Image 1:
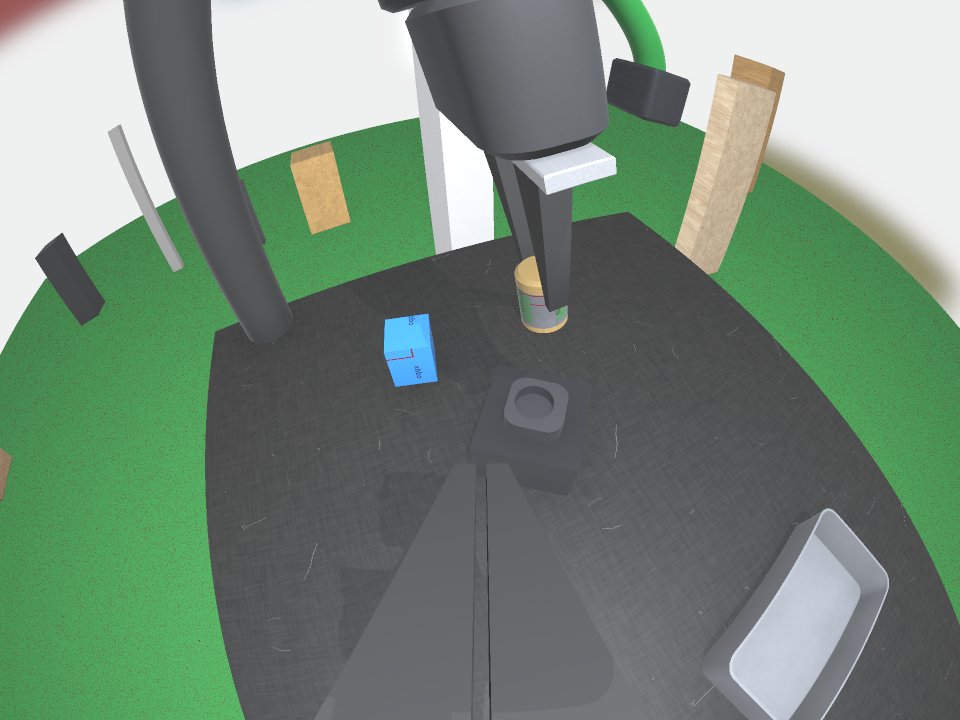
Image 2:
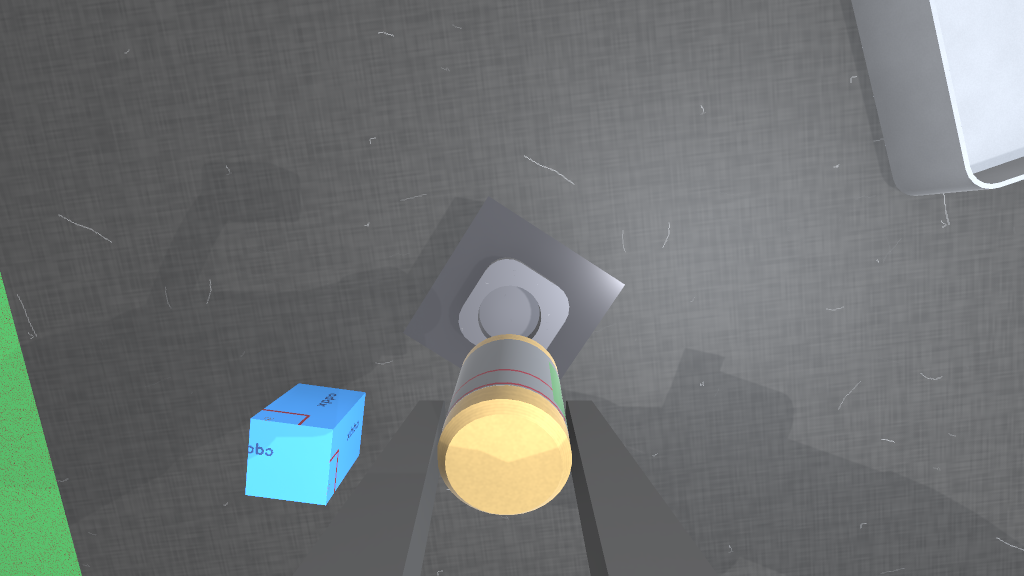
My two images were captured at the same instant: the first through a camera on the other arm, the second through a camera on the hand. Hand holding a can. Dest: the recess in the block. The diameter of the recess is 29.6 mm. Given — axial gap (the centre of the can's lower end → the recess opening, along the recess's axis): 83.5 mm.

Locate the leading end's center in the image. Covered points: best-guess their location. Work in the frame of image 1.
[544, 318]
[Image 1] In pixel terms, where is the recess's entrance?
[534, 402]
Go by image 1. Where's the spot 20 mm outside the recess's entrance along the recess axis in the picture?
[536, 386]
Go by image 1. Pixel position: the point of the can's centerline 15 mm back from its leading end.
[542, 299]
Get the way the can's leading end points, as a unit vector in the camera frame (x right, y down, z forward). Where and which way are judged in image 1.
[0.18, 0.63, 0.76]
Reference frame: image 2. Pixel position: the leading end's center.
[509, 376]
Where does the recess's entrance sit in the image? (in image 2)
[509, 317]
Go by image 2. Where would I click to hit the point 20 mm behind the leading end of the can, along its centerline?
[506, 417]
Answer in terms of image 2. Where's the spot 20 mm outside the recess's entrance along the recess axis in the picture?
[510, 326]
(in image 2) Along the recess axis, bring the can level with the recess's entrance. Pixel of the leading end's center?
[507, 316]
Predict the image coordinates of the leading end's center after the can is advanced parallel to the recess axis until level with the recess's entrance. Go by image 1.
[534, 401]
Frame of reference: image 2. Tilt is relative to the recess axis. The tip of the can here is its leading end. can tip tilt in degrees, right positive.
2
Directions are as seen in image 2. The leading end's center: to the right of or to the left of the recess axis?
left
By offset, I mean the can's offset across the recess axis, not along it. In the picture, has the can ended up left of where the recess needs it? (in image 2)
Yes
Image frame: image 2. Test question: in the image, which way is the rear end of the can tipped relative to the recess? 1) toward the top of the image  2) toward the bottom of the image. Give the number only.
2
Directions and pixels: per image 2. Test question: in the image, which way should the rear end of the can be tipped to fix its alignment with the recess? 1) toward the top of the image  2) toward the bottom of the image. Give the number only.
1
